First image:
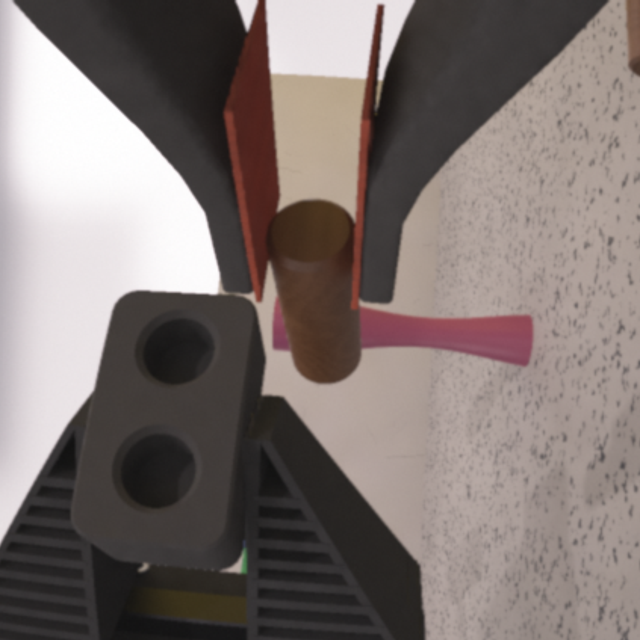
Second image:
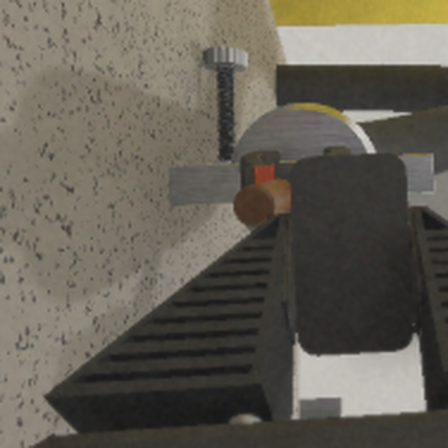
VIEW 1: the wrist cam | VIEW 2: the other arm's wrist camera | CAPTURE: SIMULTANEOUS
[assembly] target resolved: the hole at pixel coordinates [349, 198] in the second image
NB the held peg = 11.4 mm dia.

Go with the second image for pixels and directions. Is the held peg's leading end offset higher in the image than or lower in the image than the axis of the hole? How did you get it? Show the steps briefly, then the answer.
Tip at (253, 206), hole at (349, 198)
Gap along the axis ≈ 3.6 mm
Pushed straight in, it lands at (250, 207)
Its miss has a component of 9.3 px toward the bottom of the picture
Scale that way ≈ 3.8 px/mm
Offset = 9.3 / 3.8 = 2.4 mm
Answer: Lower
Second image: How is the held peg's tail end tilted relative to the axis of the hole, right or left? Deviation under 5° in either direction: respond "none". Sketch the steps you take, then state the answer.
Tip at (253, 206)
30 mm back along its center line: (276, 196)
If it were straight, that would be at (271, 196)
The difference has a component of 4.5 px right
At about 3.08 px/mm, that's 4.5 / 3.08 = 1.5 mm
Its tail end leans asin(1.5 / 30) = 3° that way, so its tip points left
Answer: none
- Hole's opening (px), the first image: (177, 347)
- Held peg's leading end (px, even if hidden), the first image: (327, 354)
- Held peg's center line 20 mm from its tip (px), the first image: (318, 292)
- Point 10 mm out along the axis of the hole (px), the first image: (165, 319)
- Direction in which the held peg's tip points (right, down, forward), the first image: [-0.07, 0.35, 0.94]
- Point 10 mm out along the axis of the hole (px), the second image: (350, 195)
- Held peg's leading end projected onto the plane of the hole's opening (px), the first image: (327, 364)
